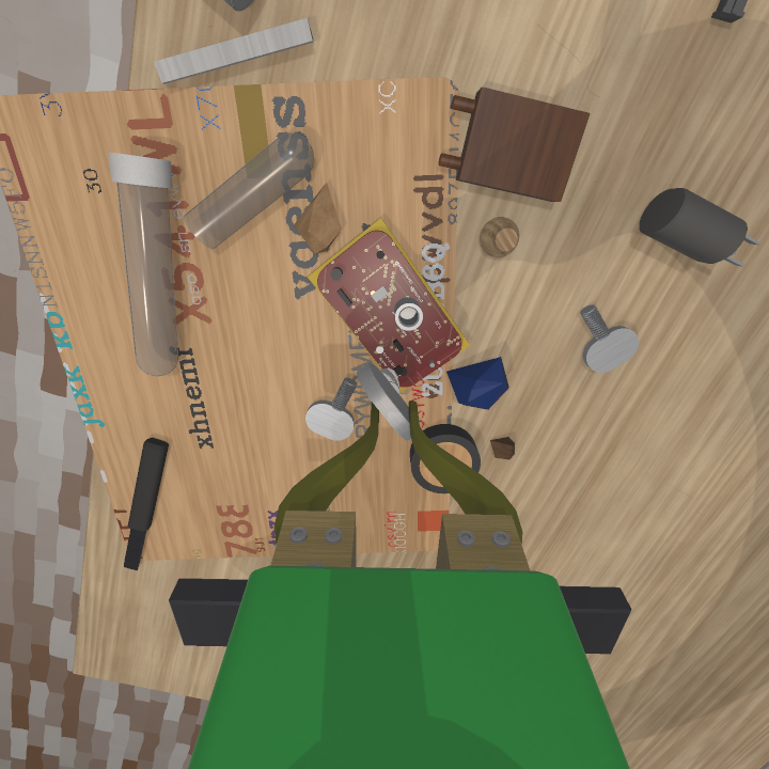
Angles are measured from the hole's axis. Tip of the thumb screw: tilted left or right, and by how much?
Left by 1.6°

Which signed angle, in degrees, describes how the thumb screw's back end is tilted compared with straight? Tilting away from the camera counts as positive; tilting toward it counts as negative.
-5.9°

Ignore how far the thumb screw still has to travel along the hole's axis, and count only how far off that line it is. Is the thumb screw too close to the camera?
No.

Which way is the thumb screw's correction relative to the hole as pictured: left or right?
Right
